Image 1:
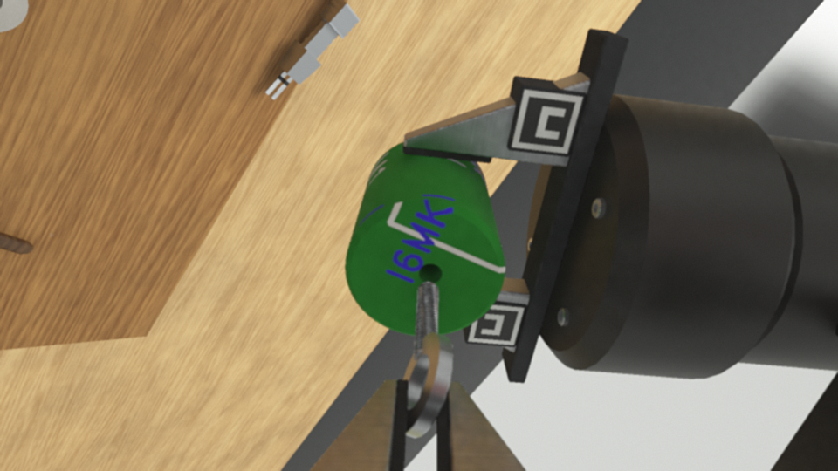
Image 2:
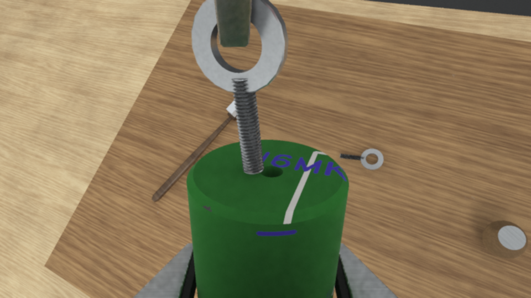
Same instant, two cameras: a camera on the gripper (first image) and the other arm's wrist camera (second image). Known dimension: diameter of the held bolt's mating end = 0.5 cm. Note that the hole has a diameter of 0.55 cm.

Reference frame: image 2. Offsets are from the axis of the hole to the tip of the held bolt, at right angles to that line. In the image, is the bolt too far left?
Yes

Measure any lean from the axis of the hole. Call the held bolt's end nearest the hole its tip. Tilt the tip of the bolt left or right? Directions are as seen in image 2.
Left

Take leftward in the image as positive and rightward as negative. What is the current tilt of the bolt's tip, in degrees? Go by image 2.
-6°

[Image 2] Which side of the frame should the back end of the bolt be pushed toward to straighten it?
Right
